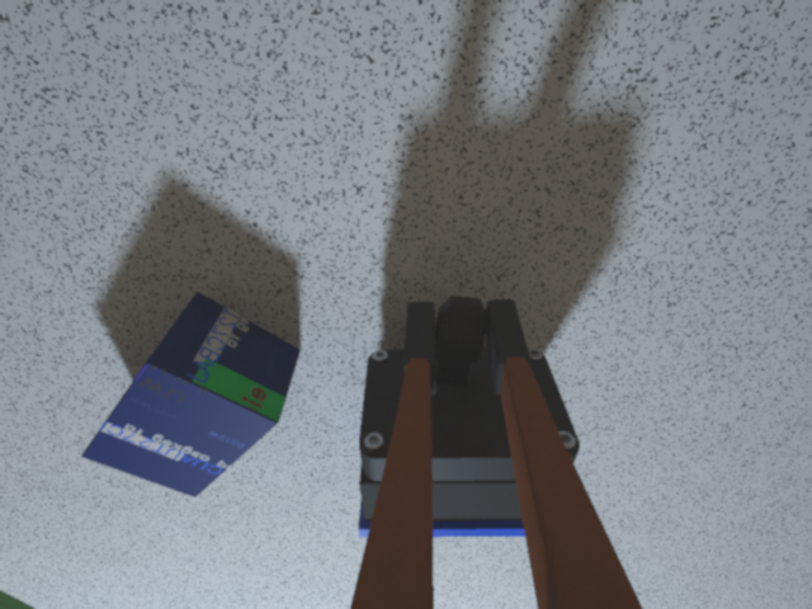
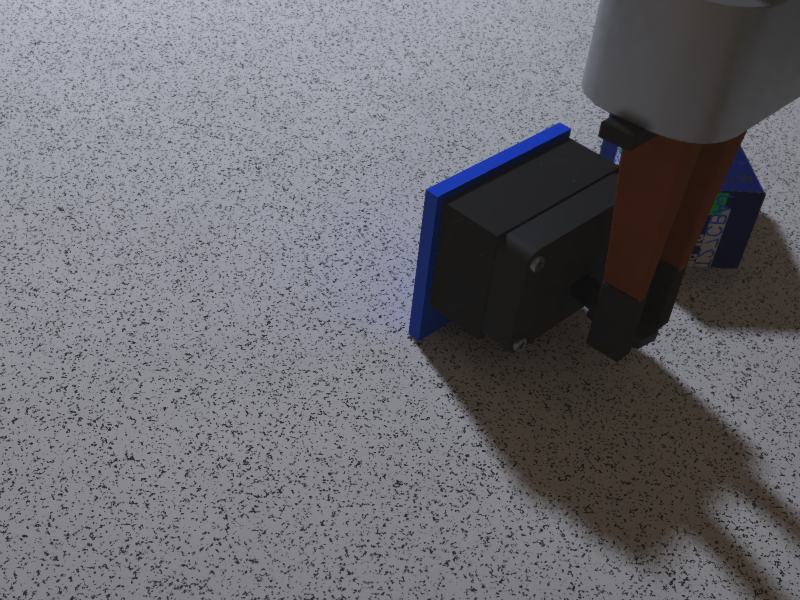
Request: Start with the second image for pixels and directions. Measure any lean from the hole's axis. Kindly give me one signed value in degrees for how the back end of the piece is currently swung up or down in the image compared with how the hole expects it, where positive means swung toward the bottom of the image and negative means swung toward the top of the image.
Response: +5.7°
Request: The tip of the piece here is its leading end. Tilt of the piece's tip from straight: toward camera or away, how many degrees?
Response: Away, 2.0°
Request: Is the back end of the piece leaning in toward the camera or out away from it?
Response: toward
